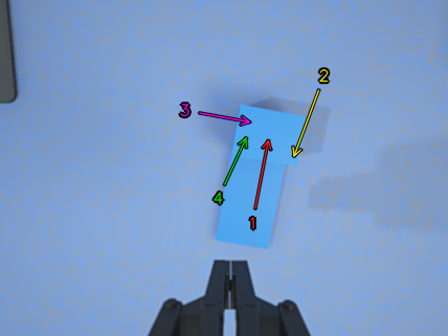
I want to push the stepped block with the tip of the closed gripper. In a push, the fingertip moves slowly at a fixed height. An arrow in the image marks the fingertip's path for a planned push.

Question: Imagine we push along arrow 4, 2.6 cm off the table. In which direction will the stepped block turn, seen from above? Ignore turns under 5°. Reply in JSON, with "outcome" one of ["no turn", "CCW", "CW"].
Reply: {"outcome": "CW"}
